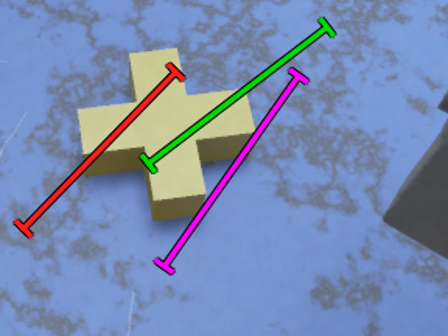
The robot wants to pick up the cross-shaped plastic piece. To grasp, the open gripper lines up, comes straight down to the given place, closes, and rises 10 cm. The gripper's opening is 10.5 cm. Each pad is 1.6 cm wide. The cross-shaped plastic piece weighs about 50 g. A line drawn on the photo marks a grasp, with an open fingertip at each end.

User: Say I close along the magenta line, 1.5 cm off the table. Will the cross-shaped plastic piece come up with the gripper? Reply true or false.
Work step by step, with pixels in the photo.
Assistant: Open fingertips: [164, 266] and [298, 75]
Way in: clear.
The fingers overlap it by 0.8 cm from their tips.
They only catch its edge, so the first finger pushes it aside.
Answer: false
